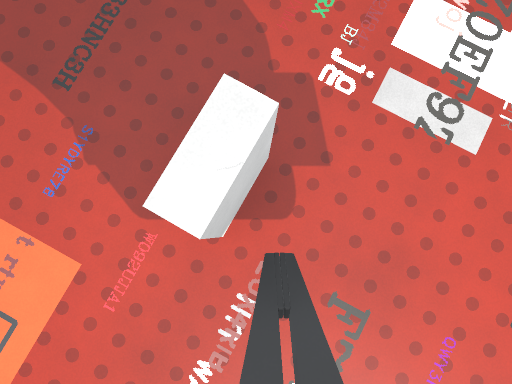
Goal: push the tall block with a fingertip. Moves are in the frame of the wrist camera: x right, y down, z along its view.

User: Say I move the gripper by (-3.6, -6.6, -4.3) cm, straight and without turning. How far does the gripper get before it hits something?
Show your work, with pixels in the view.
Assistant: Path of the gripper's tip: (278, 257) to (148, 31)
Height above the table: 1.8 cm to 6.9 cm
After 2.7 cm, a finger hits the tall block at (233, 200).
Answer: About 2.7 cm

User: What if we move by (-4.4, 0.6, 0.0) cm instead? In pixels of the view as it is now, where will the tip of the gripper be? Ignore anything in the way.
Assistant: (165, 273)

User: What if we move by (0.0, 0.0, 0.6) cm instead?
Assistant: (277, 254)

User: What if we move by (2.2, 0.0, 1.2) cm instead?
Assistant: (328, 252)

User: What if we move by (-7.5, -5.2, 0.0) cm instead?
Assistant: (85, 123)
